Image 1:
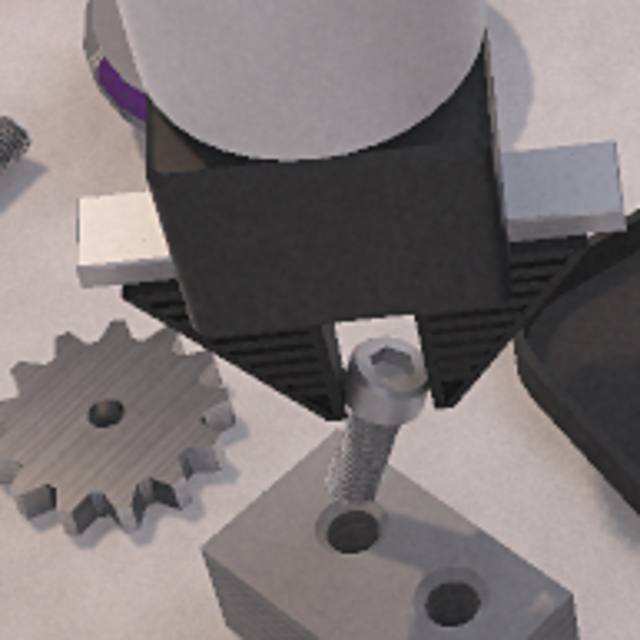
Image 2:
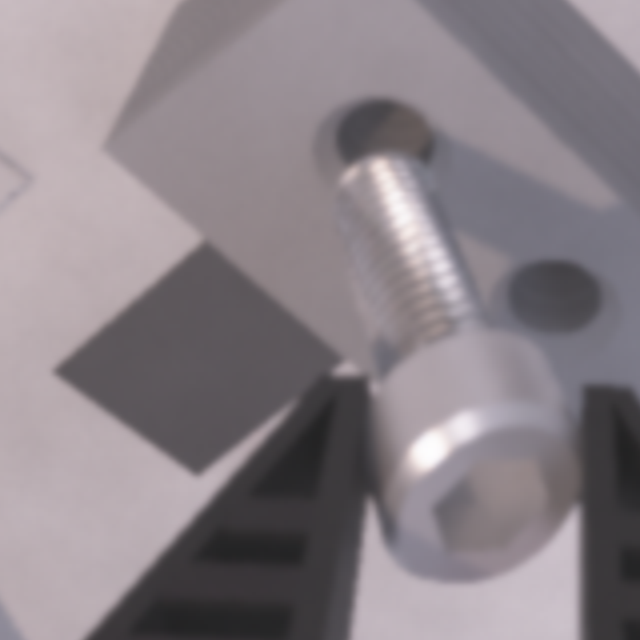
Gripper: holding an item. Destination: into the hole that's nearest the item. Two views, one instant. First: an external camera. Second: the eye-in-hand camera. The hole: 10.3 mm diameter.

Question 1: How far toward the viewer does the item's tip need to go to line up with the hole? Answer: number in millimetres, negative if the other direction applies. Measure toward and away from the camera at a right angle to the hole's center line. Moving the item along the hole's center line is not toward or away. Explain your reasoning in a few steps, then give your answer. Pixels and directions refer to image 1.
Image 1: leading end at (351, 488), hole at (351, 526)
Image 2: leading end at (382, 195), hole at (382, 155)
Let g be the gap along the axis, d the offset away from image 1's camera, and s the offset to the right in image 1
s ≈ 1.6 mm
In image 1 it looks 6.9 mm out along the axis: 0.61 g + 0.79 d = 6.9
In image 2 it looks 3.5 mm out along the axis: 0.65 g - 0.72 d - 0.26 s = 3.5
Solving: g = 8.5 mm, d = 2.2 mm
Final answer: 2.2
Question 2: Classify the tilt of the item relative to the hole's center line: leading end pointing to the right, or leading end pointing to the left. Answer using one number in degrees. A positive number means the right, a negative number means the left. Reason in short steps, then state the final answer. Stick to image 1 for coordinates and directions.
Leading end at (351, 488)
30 mm back along its center line: (387, 381)
If it were straight, that would be at (326, 388)
The difference has a component of 60.5 px to the right
At about 5.56 px/mm, that's 60.5 / 5.56 = 10.9 mm
Its back end leans asin(10.9 / 30) = 21° that way, so its leading end points to the left
Final answer: -21
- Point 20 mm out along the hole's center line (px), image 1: (335, 462)
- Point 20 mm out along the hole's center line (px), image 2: (349, 310)
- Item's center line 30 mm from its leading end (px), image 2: (471, 451)
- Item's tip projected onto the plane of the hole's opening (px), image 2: (394, 135)
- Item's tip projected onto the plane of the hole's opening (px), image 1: (357, 515)
